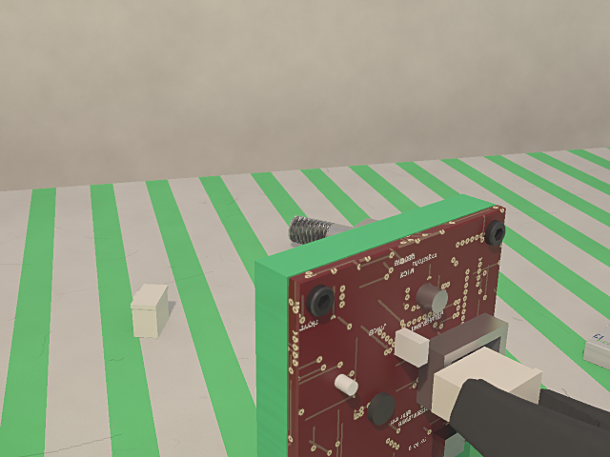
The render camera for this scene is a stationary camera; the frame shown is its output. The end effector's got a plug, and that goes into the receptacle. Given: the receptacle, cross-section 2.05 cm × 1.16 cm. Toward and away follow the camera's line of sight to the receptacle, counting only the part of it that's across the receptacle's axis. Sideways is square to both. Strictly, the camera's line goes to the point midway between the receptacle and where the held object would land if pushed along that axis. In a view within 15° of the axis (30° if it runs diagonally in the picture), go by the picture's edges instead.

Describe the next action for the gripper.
Move the plug 4.2 mm toward the top of the picture and 6.4 mm to the far side. Then slide it straight in.
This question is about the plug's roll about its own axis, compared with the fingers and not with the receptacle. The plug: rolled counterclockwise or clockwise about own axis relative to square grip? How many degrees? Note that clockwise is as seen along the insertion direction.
26° counterclockwise
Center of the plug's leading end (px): [457, 377]
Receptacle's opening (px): [474, 368]
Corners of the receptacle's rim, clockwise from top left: [451, 362], [501, 336], [496, 373], [447, 401]
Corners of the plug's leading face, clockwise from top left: [433, 373], [483, 346], [480, 382], [430, 411]
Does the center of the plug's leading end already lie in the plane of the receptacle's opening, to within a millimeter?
Yes
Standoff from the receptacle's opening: 0.5 mm
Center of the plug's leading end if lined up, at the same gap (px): [476, 368]
